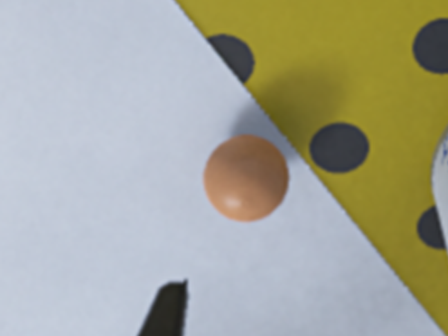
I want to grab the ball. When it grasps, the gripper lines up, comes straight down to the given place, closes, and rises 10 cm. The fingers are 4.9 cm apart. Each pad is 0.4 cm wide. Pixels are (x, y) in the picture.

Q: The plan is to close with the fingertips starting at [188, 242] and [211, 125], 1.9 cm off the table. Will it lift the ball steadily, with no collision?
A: No.
